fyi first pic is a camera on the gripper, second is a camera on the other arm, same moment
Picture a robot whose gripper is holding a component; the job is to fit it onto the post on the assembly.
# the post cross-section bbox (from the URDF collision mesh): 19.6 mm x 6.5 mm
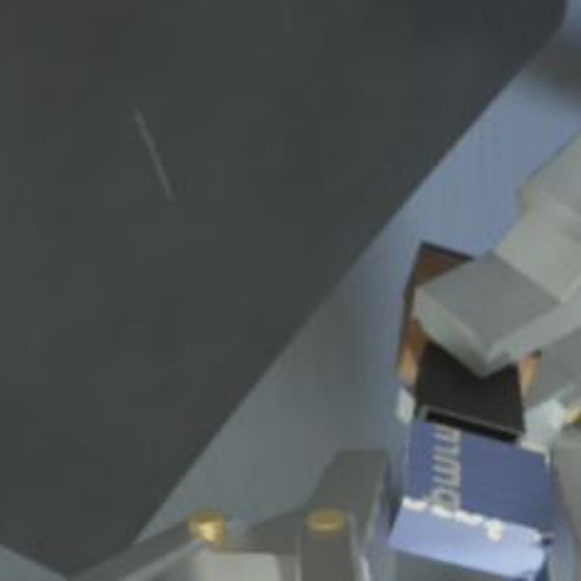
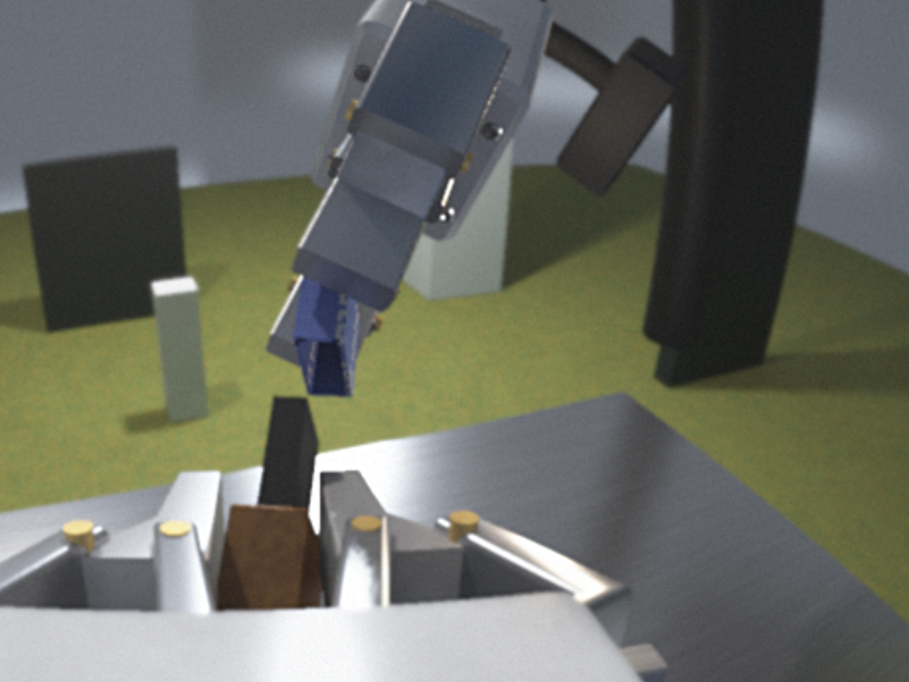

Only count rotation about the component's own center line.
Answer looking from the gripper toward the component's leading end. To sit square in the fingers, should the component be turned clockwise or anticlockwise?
Anticlockwise

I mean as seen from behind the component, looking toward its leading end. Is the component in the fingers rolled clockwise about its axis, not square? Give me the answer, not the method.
Yes
